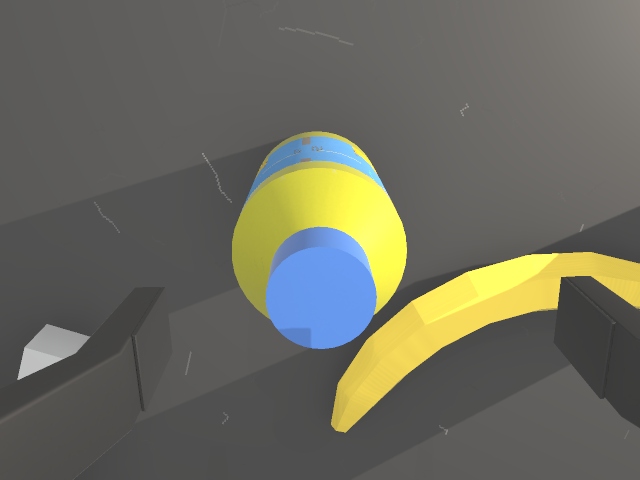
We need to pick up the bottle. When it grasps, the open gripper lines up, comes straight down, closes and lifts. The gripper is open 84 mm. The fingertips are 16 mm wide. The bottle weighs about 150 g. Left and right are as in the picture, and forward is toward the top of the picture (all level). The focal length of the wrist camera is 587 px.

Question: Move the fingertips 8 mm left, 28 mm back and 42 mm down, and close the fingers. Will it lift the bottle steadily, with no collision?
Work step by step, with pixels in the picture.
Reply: Open fingertips: [180, 341] and [461, 334]
Their height above the table: 91 mm
Way in: clear.
The fingers overlap it by 3 mm from their tips.
They meet a corner or a slope.
That's too steep for friction to hold.
Answer: No.

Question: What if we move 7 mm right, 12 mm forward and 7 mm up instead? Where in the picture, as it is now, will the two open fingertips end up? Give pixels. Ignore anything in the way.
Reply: [190, 282] and [612, 271]

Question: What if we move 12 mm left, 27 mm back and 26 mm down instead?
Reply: [155, 368] and [462, 360]
